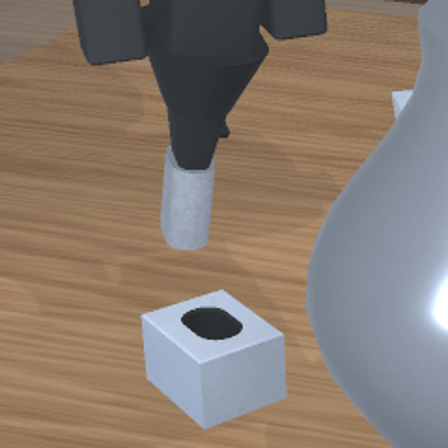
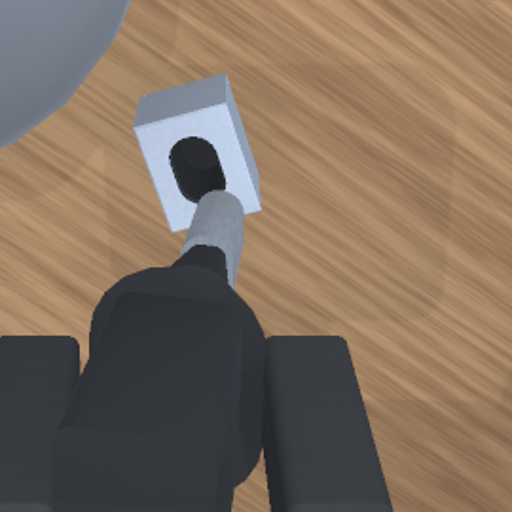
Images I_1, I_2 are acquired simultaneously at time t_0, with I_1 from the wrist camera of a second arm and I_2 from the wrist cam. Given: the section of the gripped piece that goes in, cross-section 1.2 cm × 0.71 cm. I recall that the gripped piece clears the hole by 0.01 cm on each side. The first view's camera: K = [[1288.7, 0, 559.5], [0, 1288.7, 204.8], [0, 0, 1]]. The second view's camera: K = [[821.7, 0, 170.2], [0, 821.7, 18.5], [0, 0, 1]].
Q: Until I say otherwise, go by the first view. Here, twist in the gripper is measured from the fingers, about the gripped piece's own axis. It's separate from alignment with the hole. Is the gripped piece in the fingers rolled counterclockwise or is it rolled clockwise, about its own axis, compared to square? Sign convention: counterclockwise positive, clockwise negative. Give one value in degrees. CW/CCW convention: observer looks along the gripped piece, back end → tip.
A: -1
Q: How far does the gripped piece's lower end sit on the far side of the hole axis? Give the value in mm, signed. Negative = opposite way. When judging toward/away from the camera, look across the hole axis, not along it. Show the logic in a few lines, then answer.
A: The first view: tip at (183, 234), hole at (211, 323)
The second view: tip at (220, 225), hole at (197, 170)
Let g be the gap along the axis, d the offset away from the first view's camera, and s the offset to the right in the first view
s ≈ -3.7 mm
In the first view it looks 15.6 mm out along the axis: 0.88 g + 0.48 d = 15.6
In the second view it looks 7.8 mm out along the axis: 0.48 g + 0.87 d - 0.09 s = 7.8
Solving: g = 18.7 mm, d = -1.7 mm
Answer: -1.7
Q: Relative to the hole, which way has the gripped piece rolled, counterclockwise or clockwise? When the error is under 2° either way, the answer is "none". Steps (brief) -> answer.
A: Across its tip, its midline runs from (163, 234) to (203, 233)
Matched to the hole, that would run from (165, 237) to (201, 230)
So it's rolled about 18° clockwise
Answer: Clockwise
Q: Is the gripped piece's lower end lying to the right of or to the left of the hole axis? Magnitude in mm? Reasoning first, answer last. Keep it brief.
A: Tip at (183, 234), hole at (211, 323)
Gap along the axis ≈ 18.9 mm
Pushed straight in, it lands at (190, 330)
Its miss has a component of 21.6 px left
Scale that way ≈ 5.81 px/mm
Offset = 21.6 / 5.81 = 3.7 mm
Answer: Left, 3.7 mm
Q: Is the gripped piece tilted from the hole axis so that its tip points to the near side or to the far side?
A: Far side
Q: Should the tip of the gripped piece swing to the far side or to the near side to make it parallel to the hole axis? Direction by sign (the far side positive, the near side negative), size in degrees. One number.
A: -4
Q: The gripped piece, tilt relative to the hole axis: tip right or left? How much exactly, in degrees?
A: Left, 8°
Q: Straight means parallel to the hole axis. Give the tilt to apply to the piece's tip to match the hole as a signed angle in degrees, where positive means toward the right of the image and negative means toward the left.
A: +8°
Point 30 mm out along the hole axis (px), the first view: (201, 168)
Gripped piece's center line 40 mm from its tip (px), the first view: (203, 14)
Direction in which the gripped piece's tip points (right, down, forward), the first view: [-0.20, 0.88, 0.42]
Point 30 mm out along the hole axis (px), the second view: (190, 277)
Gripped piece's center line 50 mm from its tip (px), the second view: (150, 480)
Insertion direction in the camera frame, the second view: [0.06, -0.31, 0.95]
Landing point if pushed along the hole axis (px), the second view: (220, 164)
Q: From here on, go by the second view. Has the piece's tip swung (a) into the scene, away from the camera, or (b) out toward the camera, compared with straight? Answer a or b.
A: a
